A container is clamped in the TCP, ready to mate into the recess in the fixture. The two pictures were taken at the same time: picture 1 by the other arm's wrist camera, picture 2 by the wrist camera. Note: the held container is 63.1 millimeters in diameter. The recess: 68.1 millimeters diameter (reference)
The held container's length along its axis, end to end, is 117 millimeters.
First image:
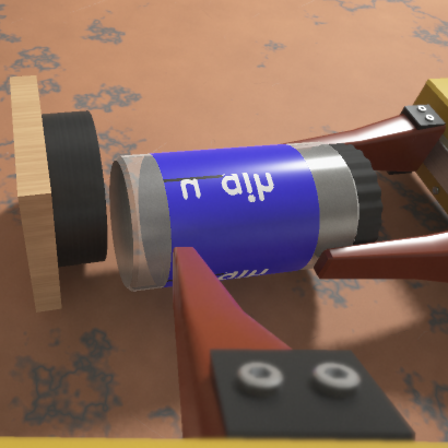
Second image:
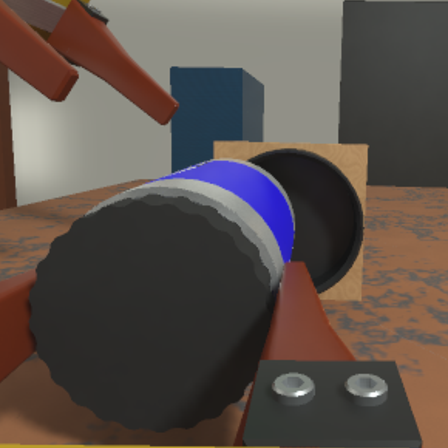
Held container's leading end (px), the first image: [120, 223]
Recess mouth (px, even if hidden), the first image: [95, 186]
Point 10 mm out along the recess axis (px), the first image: [115, 184]
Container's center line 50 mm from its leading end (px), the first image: [221, 213]
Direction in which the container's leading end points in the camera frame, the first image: [-0.97, 0.09, -0.21]
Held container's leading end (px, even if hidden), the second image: [228, 224]
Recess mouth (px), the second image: [286, 227]
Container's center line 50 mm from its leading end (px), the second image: [206, 252]
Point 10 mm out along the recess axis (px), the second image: [285, 230]
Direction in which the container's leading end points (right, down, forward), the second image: [0.03, -0.19, 0.98]
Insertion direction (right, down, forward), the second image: [0.03, -0.16, 0.99]
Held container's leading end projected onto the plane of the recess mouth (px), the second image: [231, 222]
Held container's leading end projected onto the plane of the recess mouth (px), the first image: [104, 225]
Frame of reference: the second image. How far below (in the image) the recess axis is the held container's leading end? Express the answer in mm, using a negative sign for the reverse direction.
-2.3
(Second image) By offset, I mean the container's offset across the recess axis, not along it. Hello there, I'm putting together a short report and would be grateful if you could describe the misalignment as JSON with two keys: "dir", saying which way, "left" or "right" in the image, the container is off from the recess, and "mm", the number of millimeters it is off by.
{"dir": "left", "mm": 27.3}
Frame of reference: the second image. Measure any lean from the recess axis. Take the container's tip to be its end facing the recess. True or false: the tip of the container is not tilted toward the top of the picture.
False
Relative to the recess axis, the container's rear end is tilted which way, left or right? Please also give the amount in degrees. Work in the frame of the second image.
0°
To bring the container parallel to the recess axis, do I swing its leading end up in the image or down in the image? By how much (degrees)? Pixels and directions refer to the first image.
Down, 1°
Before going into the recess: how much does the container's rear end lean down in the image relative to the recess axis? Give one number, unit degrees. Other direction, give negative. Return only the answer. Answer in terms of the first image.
1
